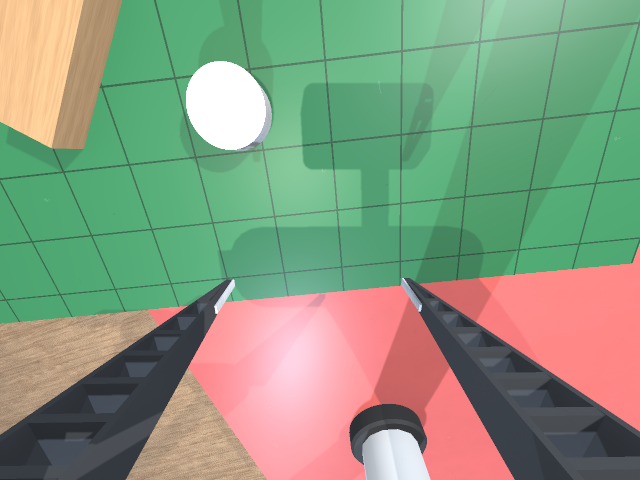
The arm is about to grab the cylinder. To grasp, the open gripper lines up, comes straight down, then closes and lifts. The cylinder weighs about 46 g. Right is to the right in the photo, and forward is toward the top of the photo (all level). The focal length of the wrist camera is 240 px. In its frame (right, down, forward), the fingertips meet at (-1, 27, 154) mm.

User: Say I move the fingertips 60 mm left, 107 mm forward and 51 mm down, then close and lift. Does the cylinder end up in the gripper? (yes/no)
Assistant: yes
